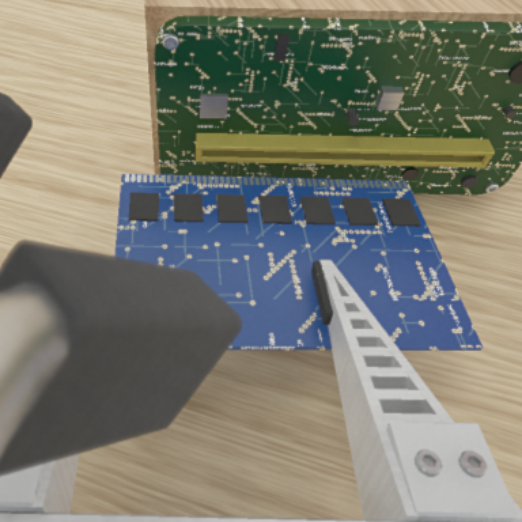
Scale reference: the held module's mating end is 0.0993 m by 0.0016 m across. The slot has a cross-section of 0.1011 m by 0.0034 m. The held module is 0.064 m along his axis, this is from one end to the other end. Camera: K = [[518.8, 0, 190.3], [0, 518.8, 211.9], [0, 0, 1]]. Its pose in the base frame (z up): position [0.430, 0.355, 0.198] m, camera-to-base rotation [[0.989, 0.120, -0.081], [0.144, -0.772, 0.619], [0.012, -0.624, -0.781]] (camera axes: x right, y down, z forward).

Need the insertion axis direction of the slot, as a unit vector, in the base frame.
[-0.13, 0.99, 0.00]

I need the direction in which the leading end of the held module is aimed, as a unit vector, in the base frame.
[-0.18, 0.98, -0.08]

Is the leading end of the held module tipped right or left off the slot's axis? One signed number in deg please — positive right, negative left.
-4.0

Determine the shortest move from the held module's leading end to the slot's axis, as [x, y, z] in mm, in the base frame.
[28.1, 3.6, -0.4]

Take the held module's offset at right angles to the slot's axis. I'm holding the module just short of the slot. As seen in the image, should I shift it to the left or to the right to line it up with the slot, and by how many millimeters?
To the right, 27.0 mm

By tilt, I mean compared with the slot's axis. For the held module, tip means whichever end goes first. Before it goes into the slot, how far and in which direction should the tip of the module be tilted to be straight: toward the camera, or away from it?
3.4° toward the camera

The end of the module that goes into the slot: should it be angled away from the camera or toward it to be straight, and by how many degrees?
Toward the camera, 3.4°

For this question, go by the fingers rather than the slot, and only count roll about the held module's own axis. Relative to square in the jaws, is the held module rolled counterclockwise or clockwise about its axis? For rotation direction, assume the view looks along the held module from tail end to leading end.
Clockwise

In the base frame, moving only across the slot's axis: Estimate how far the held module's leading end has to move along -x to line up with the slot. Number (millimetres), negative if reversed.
-28.1

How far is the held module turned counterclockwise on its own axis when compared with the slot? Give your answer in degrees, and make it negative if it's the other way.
-3.1

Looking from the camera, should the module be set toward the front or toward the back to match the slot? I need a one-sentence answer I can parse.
It should be set toward the back.

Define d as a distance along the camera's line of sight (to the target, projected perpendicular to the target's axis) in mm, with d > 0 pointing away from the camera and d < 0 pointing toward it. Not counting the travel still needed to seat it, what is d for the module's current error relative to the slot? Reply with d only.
-8.5

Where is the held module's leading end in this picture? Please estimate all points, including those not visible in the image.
(266, 178)

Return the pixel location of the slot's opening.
(343, 157)

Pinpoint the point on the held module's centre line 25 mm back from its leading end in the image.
(277, 233)

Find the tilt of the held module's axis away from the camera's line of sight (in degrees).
44.4

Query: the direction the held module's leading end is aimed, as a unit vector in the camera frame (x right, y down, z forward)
[-0.03, -0.73, 0.68]

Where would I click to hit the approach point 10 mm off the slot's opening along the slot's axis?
(347, 178)

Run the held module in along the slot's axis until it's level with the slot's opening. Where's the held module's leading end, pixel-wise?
(264, 155)
